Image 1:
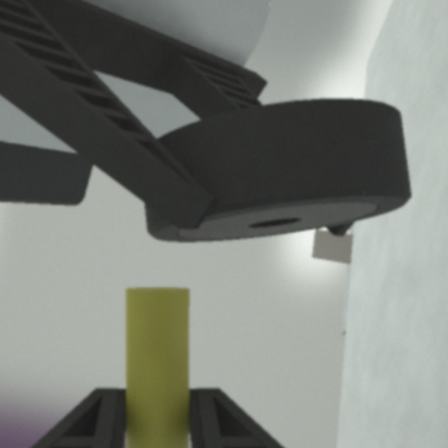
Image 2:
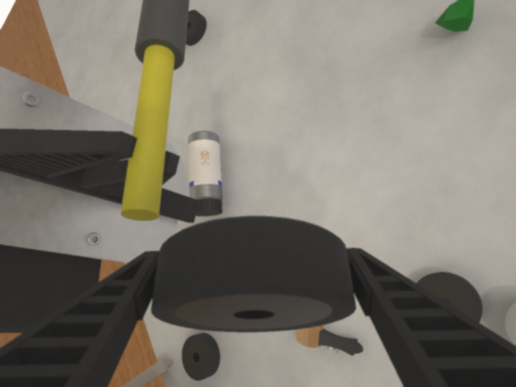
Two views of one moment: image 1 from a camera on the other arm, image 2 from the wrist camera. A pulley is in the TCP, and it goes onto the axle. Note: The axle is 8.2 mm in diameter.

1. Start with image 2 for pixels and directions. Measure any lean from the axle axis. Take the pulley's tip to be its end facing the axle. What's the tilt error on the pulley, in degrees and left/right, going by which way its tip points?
2° right
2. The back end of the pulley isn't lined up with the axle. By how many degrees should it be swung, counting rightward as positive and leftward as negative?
+2°
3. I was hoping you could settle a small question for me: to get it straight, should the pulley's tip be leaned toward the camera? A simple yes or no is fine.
Yes
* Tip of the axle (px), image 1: (157, 288)
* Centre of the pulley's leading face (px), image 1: (274, 223)
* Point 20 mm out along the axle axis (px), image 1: (157, 130)
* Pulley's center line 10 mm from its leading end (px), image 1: (267, 160)
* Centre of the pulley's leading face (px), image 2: (253, 256)
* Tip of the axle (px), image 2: (140, 215)
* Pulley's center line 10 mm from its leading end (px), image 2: (253, 302)
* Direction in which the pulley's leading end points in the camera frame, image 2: [-0.02, -0.84, 0.54]
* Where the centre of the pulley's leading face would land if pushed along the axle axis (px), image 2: (252, 216)
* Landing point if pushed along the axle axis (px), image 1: (274, 282)
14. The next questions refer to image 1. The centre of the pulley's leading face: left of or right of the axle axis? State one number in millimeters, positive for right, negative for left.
16.4
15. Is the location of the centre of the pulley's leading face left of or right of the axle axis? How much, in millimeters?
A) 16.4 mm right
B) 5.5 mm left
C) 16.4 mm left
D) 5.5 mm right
A
